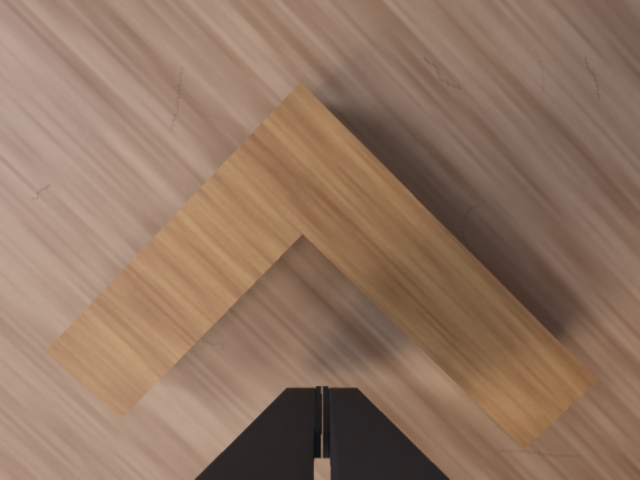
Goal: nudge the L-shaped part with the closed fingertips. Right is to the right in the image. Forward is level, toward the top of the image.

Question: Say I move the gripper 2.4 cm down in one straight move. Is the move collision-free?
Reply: No.

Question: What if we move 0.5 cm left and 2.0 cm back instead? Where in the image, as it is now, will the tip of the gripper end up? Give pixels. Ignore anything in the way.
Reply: (302, 467)

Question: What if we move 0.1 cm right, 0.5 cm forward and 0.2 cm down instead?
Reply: (325, 375)

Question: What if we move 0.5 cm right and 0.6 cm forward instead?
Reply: (341, 376)

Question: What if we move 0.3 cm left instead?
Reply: (310, 396)
